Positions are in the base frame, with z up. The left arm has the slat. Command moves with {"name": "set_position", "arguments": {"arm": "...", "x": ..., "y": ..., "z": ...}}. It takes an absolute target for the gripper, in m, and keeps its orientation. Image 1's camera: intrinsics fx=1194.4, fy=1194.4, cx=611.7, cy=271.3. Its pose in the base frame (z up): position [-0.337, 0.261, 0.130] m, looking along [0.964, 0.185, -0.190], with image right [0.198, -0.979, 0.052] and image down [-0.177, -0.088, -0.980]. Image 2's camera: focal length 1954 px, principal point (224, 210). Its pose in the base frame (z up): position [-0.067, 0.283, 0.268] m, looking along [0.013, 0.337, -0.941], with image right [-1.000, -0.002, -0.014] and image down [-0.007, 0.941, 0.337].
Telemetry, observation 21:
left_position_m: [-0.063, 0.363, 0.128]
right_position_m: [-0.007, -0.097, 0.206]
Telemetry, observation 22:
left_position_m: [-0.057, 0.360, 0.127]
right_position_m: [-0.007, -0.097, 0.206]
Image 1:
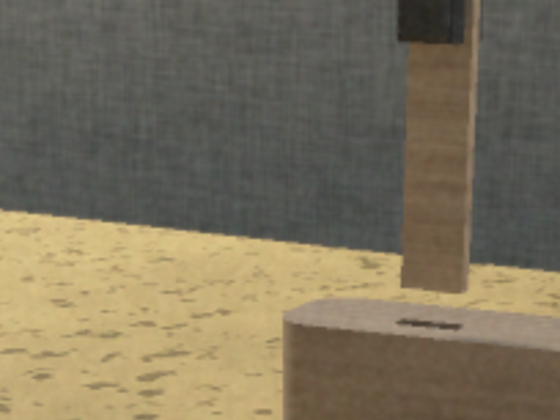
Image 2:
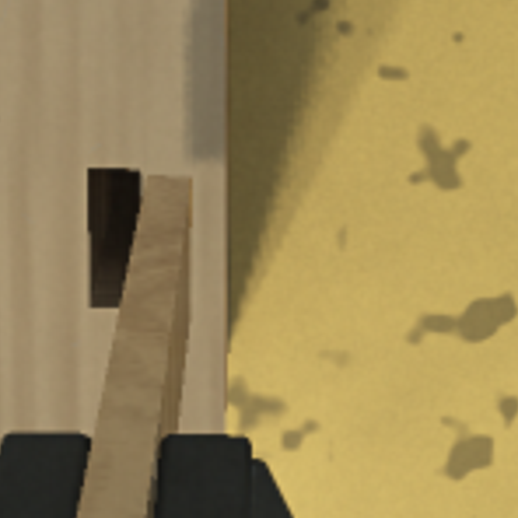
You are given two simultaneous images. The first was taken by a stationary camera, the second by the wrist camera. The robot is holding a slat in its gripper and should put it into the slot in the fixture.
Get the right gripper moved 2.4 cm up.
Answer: {"name": "set_position", "arguments": {"arm": "right", "x": -0.007, "y": -0.097, "z": 0.230}}
